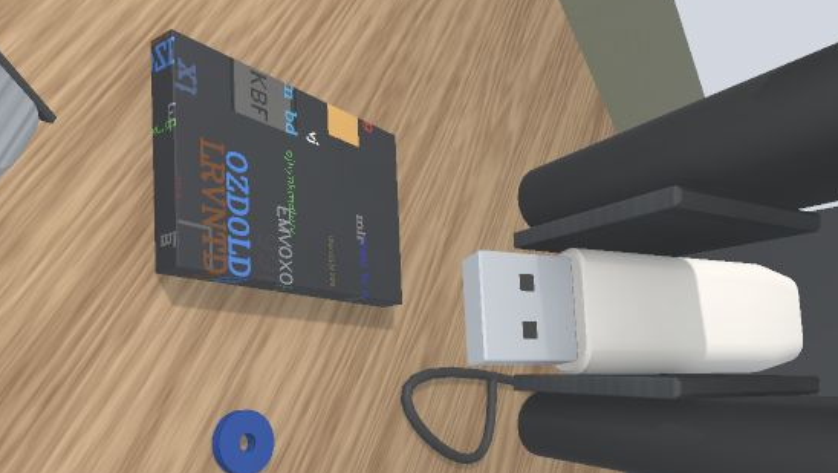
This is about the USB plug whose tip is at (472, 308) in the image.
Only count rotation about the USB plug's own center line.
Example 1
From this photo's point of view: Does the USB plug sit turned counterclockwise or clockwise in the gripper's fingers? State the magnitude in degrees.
6 degrees counterclockwise
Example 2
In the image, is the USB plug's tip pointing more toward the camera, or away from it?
toward
